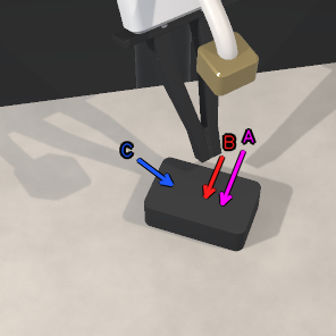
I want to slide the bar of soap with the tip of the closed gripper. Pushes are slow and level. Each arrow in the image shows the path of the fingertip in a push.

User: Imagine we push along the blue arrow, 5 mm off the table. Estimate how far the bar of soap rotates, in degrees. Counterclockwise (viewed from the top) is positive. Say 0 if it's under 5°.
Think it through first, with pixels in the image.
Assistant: The push goes from (139, 160) to (171, 184).
In the image, it goes mostly right.
The center of mass is at (202, 203). Projected to the push's height, it's at (202, 208).
The push's line passes through the center of mass.
Pushing right, through the center of mass, slides it with almost no turn.
Answer: 0
